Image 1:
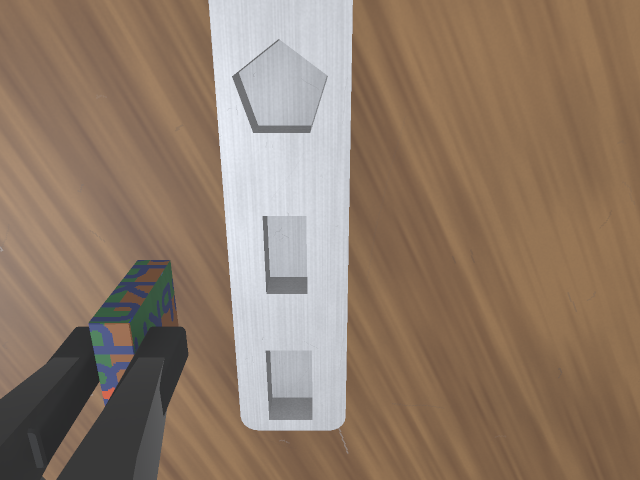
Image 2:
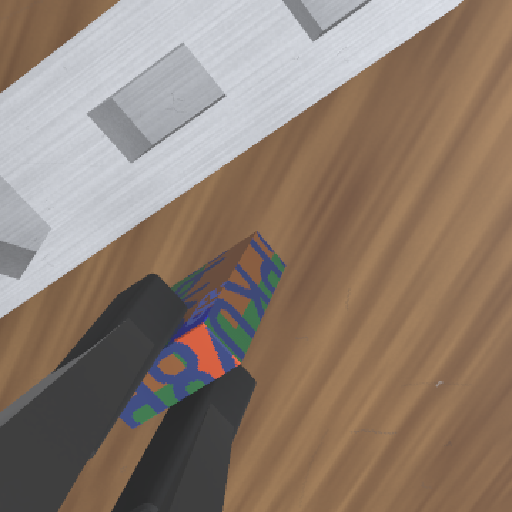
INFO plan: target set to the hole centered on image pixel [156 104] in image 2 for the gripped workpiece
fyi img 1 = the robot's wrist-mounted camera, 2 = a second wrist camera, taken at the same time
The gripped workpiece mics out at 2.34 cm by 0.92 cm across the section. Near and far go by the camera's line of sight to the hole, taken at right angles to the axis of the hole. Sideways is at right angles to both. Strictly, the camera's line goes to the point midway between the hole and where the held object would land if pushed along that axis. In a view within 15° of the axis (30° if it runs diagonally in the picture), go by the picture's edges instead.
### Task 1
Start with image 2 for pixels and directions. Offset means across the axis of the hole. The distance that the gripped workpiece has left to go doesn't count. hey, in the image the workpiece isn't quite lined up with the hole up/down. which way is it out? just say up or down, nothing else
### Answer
down

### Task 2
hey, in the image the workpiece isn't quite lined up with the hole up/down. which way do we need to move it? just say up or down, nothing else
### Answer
up

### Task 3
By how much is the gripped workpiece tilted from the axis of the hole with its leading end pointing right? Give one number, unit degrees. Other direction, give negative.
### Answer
0

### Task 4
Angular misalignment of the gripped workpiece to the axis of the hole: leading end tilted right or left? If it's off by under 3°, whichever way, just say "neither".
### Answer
neither

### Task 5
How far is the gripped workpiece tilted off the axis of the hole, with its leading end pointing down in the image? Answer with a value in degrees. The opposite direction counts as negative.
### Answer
0

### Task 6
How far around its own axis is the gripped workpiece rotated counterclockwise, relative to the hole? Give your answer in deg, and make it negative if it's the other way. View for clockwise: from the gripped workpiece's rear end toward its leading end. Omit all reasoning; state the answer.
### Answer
0

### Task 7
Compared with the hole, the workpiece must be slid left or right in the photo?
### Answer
Left

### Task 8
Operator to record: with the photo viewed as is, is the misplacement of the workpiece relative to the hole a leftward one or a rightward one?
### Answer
Rightward
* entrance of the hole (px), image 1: [285, 256]
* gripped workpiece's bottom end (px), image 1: [159, 296]
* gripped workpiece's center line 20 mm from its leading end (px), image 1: [136, 334]
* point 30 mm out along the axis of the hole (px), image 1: [278, 299]
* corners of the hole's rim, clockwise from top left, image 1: [262, 216], [306, 216], [307, 293], [266, 293]
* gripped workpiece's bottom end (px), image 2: [226, 276]
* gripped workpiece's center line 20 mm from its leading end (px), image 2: [194, 330]
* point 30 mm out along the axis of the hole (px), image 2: [95, 149]
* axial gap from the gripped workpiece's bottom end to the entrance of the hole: 26.9 mm
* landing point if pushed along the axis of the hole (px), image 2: [259, 221]
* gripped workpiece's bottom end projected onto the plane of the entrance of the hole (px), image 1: [182, 258]

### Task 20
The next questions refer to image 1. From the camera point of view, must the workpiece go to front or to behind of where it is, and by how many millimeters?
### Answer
To front, 14.2 mm

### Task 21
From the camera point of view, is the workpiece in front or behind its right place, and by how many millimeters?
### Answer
Behind, 14.2 mm
